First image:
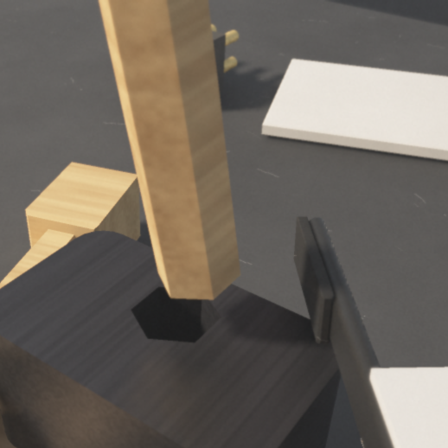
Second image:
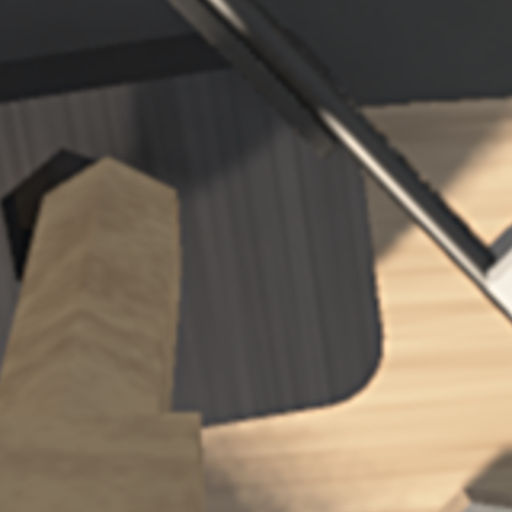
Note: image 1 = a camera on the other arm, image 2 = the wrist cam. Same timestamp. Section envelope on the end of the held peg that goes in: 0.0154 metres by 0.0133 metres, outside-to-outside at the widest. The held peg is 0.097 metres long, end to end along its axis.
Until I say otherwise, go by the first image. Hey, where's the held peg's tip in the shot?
(198, 273)
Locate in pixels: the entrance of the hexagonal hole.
(175, 313)
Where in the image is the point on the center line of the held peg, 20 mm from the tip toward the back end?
(183, 182)
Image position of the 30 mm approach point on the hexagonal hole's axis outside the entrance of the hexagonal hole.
(177, 178)
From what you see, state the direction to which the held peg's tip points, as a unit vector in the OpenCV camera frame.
[0.15, 0.76, 0.63]
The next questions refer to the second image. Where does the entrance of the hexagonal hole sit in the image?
(77, 229)
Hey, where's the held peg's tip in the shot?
(113, 230)
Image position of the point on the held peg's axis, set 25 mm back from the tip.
(98, 324)
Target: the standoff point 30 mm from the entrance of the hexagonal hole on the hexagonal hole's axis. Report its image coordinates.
(78, 295)
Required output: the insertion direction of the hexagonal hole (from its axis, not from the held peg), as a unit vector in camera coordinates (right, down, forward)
[-0.13, -0.39, 0.91]
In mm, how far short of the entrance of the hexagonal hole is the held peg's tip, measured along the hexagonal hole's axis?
10.7 mm
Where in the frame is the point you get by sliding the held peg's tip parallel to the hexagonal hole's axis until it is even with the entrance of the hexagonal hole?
(111, 209)
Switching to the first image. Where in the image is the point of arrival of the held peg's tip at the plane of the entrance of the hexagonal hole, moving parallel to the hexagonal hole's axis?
(197, 317)
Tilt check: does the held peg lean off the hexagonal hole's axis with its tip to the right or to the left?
Right
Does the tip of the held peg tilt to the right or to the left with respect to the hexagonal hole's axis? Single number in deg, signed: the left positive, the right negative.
-8.9
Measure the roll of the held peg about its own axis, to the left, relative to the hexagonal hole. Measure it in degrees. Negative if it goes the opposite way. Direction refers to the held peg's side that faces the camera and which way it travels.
5.7
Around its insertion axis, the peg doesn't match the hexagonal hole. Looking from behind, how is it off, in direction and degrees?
Clockwise by 5.7°
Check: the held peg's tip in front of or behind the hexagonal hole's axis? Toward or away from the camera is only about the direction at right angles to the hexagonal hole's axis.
In front
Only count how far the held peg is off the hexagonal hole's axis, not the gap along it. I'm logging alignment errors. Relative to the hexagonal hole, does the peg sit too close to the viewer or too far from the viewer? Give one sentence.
It sits too close to the viewer.
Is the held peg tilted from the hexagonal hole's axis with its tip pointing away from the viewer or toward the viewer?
Away
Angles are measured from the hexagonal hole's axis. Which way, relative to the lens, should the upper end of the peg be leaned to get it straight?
Away from the lens
